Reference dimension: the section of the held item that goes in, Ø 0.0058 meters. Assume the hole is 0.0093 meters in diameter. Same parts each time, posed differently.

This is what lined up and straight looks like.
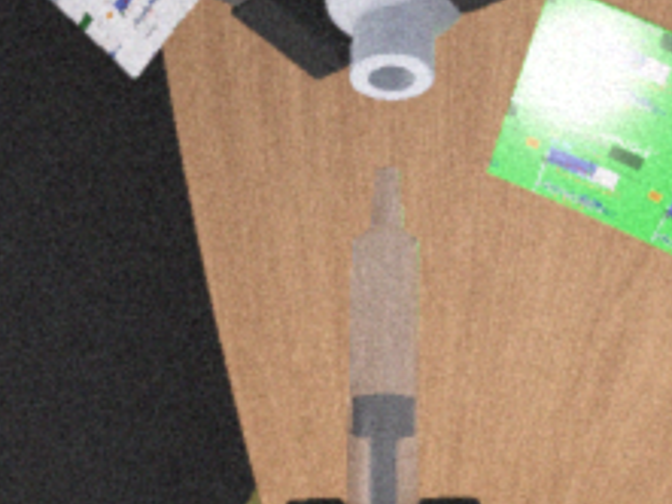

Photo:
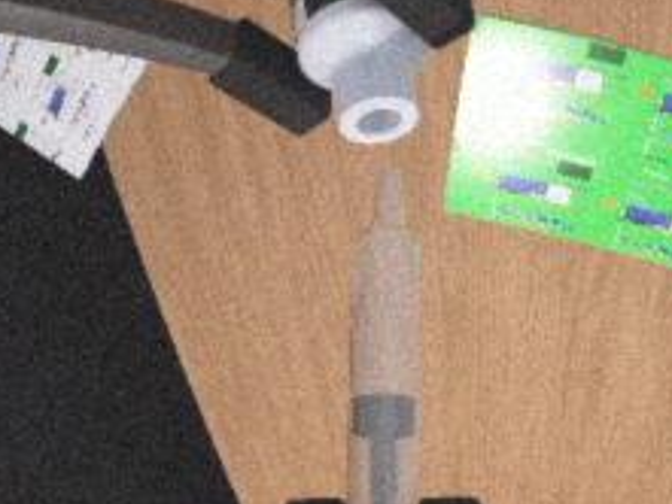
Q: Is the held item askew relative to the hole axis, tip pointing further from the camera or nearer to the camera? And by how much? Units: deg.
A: Nearer, 3°
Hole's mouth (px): (379, 122)

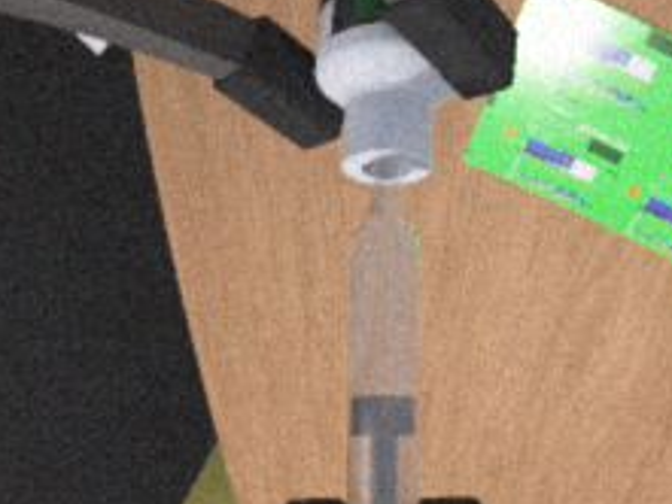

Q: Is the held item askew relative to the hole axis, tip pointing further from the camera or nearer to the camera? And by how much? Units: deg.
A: 0°
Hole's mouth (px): (387, 169)

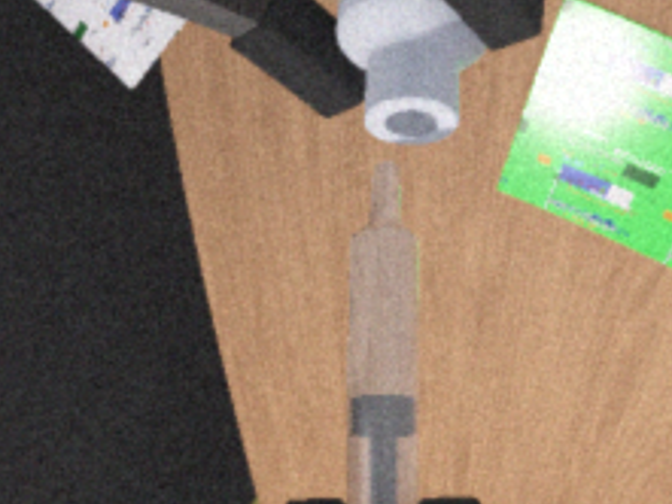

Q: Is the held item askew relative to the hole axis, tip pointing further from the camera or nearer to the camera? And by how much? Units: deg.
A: Nearer, 2°
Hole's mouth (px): (411, 123)

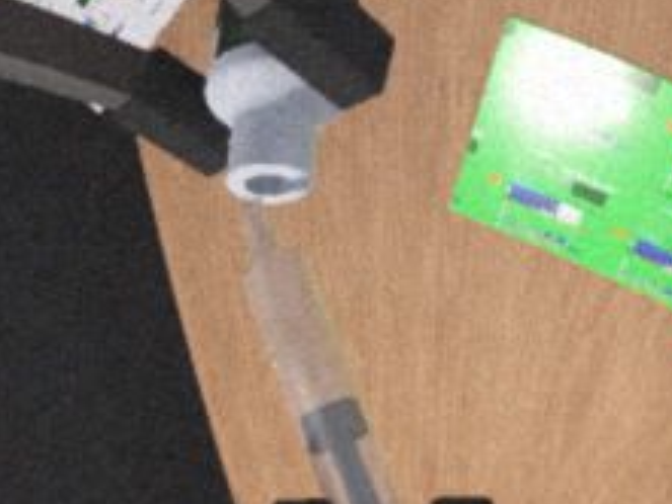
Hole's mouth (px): (269, 185)
